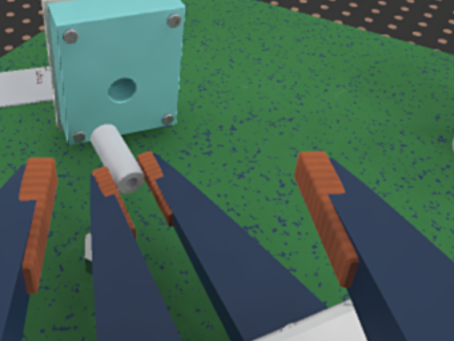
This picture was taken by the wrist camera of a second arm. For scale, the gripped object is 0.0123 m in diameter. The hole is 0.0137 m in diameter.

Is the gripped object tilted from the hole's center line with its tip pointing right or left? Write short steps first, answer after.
Tip at [103, 135]
20 mm back along its center line: [121, 166]
If it were straight, that would be at [116, 166]
The difference has a component of 4.9 px right
At about 2.47 px/mm, that's 4.9 / 2.47 = 2.0 mm
Its rear end leans asin(2.0 / 20) = 6° that way, so its tip points left
Answer: left
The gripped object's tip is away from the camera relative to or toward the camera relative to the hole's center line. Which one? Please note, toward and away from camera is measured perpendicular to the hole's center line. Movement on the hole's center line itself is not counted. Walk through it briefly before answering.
Tip at [103, 135], hole at [122, 90]
Gap along the axis ≈ 29.2 mm
Pushed straight in, it lands at [88, 96]
Its miss has a component of 8.9 px toward the camera
Scale that way ≈ 1.64 px/mm
Offset = 8.9 / 1.64 = 5.4 mm
Answer: toward
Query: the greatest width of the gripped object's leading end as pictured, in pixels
28
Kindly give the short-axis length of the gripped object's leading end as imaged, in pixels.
19
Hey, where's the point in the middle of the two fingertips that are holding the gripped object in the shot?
[122, 166]
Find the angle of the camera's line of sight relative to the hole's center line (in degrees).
39
